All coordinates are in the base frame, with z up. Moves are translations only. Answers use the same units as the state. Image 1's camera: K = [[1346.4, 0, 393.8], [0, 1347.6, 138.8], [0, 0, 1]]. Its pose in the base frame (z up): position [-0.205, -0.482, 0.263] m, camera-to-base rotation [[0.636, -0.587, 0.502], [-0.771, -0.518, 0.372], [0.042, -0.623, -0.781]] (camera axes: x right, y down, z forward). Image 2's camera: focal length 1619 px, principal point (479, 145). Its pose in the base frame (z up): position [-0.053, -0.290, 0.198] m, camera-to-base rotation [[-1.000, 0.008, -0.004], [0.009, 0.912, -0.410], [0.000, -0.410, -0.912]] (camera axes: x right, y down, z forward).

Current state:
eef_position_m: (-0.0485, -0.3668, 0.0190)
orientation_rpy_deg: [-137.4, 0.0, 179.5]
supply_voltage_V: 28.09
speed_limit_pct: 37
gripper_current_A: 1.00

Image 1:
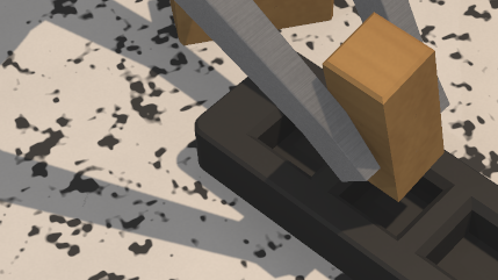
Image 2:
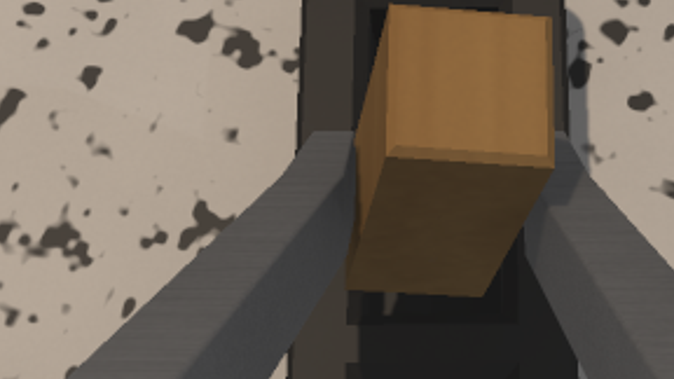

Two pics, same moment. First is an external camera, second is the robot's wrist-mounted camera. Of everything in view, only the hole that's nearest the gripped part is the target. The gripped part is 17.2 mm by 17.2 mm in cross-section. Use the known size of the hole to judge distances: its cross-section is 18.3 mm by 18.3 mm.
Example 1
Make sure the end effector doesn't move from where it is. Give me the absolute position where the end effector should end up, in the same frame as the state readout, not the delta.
(-0.0485, -0.3668, 0.0190)
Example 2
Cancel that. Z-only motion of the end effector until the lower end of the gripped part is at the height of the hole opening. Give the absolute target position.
(-0.0485, -0.3668, 0.0110)
